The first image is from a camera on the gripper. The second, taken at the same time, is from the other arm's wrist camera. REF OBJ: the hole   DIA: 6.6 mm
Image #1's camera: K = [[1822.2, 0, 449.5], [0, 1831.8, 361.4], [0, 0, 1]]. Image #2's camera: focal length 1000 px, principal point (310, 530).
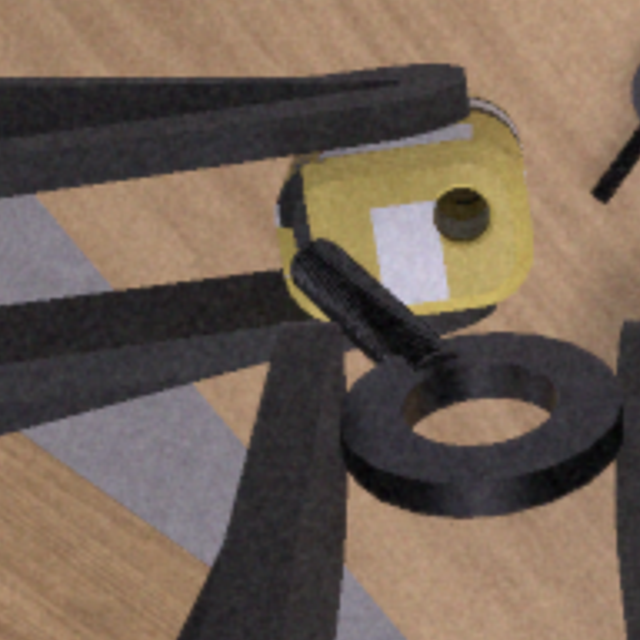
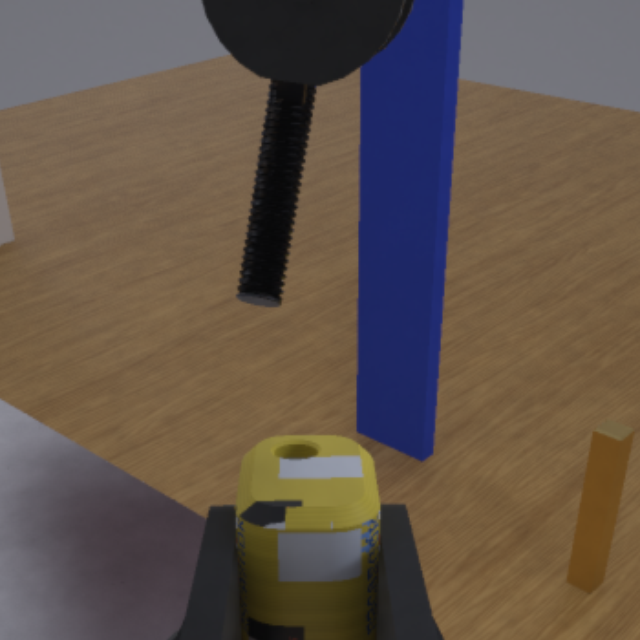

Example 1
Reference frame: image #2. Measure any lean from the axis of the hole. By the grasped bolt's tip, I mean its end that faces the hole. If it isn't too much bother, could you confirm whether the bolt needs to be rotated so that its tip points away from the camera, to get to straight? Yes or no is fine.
Yes
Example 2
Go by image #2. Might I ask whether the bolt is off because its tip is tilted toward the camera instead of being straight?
Yes
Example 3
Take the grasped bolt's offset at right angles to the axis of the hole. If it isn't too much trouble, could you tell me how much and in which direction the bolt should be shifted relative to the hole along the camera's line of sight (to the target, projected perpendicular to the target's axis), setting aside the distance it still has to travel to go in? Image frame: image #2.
14 mm away from the camera
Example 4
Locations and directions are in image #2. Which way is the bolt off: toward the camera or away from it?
Toward the camera, 14 mm.
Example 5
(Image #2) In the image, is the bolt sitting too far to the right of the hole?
No
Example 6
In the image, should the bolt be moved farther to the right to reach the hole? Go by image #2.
Yes
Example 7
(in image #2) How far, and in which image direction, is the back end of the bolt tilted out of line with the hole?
11° to the right
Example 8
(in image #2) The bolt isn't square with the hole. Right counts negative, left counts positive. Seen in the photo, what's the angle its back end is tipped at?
-11°
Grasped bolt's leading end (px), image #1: (316, 265)
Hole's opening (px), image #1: (461, 216)
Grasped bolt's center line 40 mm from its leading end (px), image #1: (505, 443)
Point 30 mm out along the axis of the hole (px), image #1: (461, 299)
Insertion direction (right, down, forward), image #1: [0.01, -0.34, 0.94]
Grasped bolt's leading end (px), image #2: (258, 301)
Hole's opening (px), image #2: (296, 449)
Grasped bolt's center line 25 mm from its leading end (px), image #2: (291, 100)
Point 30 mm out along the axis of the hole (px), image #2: (293, 244)
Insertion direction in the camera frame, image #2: [0.01, 0.88, 0.47]
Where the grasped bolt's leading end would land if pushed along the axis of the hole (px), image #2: (264, 490)
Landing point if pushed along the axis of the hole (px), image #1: (333, 197)
